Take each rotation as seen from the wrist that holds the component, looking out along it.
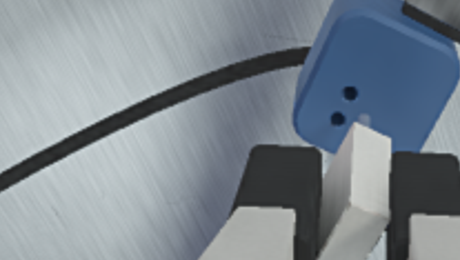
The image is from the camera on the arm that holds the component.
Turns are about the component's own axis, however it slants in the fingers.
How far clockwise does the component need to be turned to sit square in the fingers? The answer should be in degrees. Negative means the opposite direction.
-25
